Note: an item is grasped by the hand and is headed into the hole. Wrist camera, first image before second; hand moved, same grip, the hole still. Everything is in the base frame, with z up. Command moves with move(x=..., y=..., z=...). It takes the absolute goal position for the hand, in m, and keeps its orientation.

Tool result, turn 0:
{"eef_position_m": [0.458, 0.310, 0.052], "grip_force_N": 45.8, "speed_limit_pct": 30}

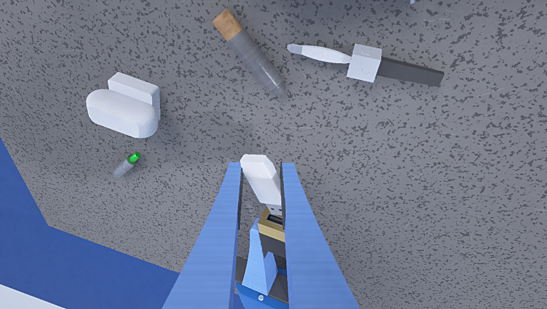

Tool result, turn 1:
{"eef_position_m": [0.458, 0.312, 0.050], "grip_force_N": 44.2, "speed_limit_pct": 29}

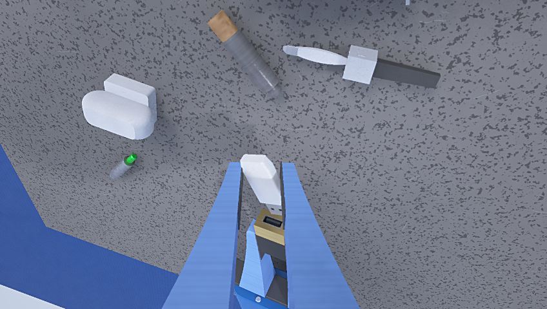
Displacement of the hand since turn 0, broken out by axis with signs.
[0.000, 0.002, -0.002]
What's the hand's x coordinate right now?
0.458 m
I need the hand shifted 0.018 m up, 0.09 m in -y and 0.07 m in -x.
move(x=0.388, y=0.222, z=0.068)
